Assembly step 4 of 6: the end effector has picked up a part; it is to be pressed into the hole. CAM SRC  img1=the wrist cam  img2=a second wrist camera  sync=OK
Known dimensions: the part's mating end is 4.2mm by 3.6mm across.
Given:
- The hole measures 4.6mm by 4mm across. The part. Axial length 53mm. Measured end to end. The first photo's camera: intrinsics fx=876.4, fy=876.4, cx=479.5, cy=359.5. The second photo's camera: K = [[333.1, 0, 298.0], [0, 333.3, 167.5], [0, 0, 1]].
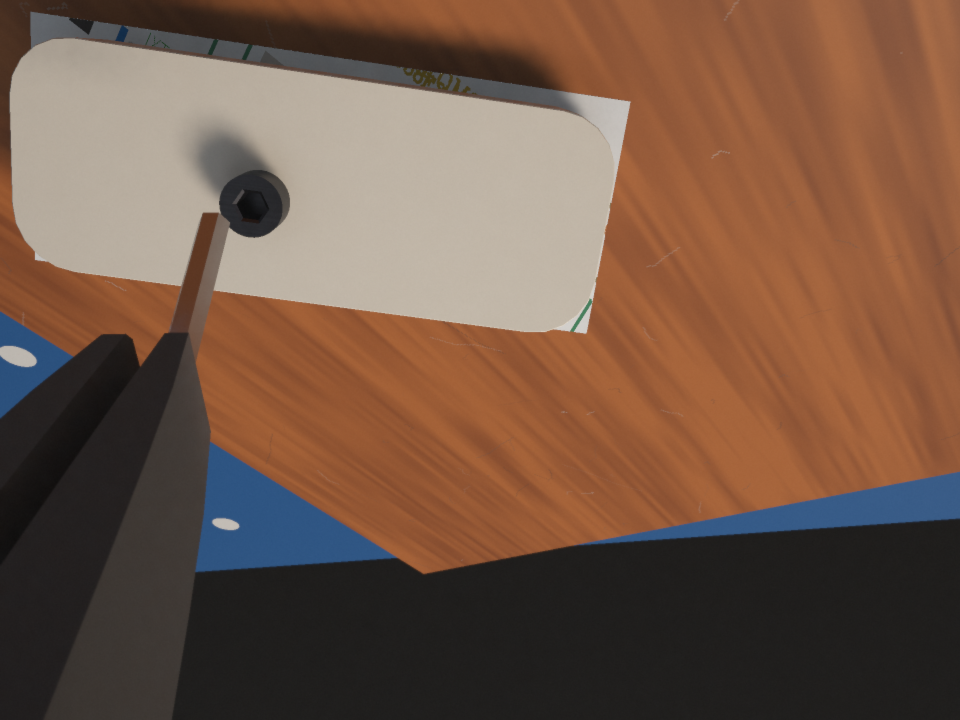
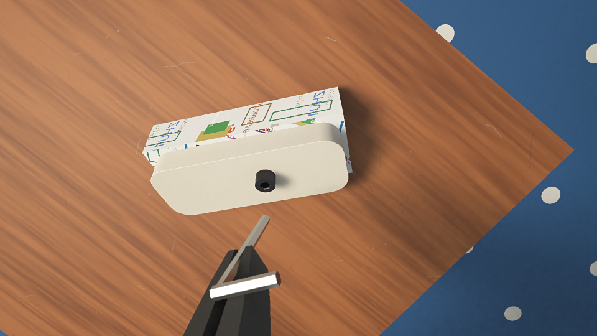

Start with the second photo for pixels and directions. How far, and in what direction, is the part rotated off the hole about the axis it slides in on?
9 degrees counterclockwise
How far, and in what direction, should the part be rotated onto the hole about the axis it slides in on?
9 degrees clockwise
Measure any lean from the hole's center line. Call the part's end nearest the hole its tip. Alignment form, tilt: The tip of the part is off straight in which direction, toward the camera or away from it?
The tip is off straight by 31° away from the camera.
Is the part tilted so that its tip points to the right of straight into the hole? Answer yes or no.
yes
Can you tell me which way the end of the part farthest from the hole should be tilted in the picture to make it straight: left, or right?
Right
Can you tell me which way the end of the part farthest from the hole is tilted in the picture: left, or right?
Left
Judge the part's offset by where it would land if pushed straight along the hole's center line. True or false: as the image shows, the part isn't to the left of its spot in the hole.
True
